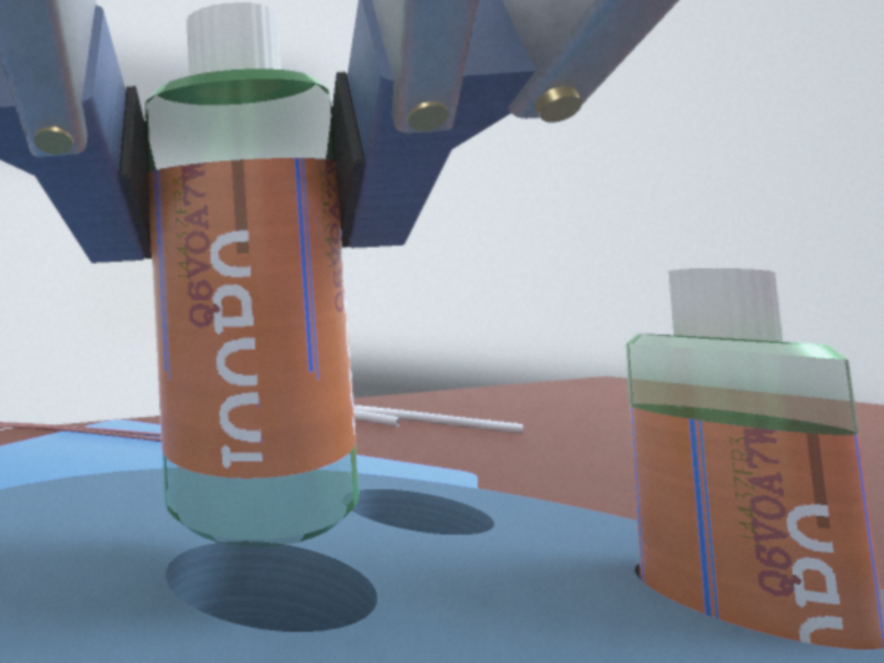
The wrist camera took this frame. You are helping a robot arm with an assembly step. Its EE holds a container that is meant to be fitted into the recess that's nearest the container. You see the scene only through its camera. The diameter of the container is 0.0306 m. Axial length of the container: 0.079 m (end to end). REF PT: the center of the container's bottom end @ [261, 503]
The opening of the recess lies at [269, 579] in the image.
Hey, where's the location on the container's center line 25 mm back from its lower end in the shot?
[251, 343]
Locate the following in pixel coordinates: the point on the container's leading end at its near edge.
[260, 547]
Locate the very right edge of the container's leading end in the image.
[346, 502]
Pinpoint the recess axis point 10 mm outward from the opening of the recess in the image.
[273, 509]
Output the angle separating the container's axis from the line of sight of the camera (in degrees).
66.3°
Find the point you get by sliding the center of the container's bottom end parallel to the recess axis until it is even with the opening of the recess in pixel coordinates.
[257, 578]
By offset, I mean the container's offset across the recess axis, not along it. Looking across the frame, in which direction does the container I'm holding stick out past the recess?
To the left.
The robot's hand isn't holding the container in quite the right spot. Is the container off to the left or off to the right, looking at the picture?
It's off to the left.
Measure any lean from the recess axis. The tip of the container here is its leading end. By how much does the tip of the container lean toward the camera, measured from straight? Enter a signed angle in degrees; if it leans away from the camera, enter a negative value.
-8.9°
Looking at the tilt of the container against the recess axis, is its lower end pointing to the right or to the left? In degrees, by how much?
right, 6.6°
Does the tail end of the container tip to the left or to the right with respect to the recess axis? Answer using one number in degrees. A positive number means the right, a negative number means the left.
-6.6
